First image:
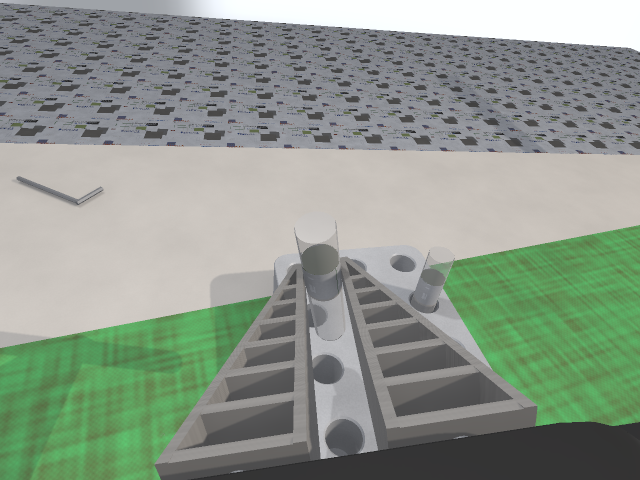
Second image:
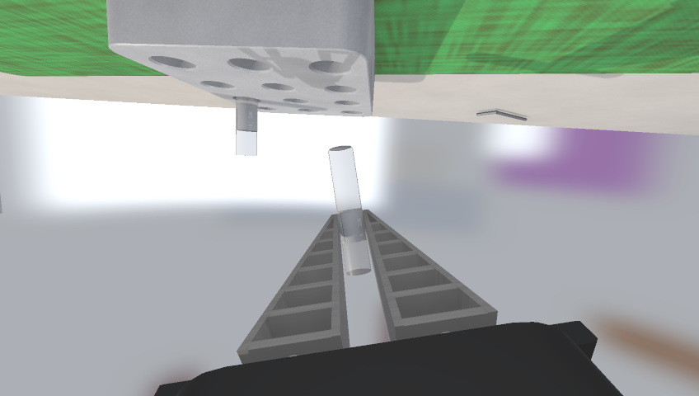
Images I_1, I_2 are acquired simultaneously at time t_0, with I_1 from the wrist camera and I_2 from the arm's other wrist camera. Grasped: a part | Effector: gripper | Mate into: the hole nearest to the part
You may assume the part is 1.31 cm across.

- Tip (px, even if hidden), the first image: (330, 327)
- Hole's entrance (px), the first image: (325, 367)
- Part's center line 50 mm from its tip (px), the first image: (319, 256)
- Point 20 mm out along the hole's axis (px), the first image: (330, 342)
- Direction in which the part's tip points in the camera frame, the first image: [0.09, 0.64, 0.76]
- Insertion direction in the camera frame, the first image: [-0.10, 0.77, 0.64]
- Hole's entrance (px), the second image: (341, 90)
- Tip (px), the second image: (340, 148)
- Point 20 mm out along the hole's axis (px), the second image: (339, 130)
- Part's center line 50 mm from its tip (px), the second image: (354, 243)
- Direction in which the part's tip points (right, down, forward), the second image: [-0.15, -0.99, 0.02]
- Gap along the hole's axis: 28.8 mm
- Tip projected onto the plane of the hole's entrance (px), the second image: (343, 90)
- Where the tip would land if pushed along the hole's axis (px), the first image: (323, 366)

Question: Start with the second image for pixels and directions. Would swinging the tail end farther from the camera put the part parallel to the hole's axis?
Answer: Yes

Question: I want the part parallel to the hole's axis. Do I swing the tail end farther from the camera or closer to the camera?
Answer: Farther

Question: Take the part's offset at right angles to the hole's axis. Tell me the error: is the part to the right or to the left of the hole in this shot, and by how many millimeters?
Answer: To the right, 1.0 millimeters

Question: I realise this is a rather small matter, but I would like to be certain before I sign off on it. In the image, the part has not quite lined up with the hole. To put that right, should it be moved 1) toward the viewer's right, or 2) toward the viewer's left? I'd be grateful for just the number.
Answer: 2

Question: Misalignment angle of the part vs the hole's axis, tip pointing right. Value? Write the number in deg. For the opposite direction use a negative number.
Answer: -12
